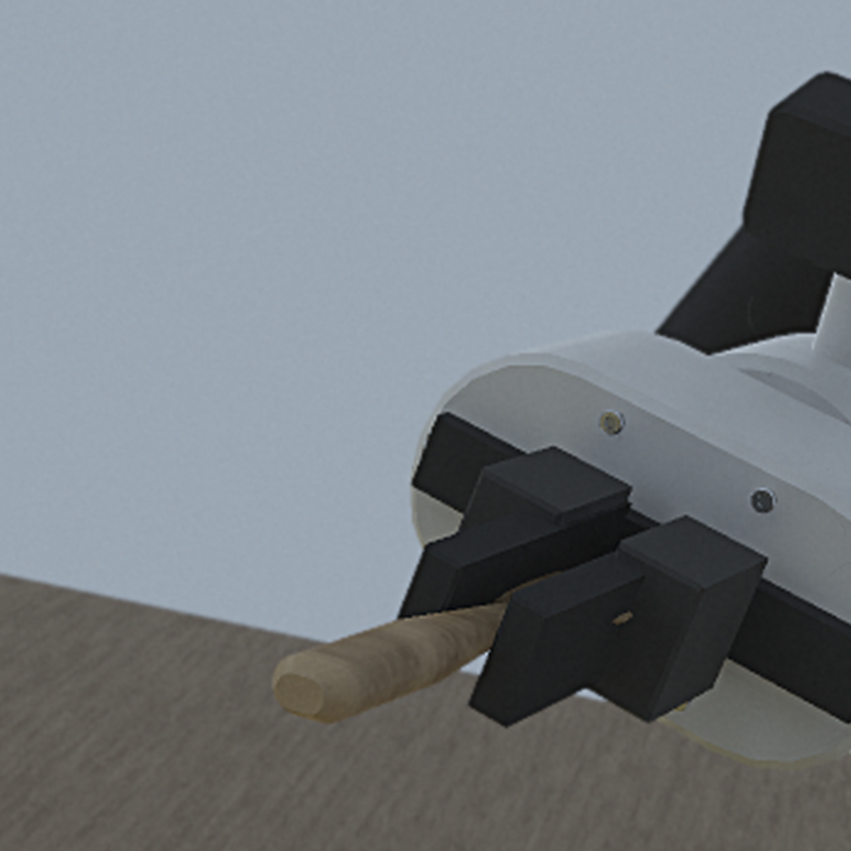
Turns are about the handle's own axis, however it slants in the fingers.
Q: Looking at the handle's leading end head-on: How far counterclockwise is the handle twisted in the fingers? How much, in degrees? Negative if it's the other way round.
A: 13.9
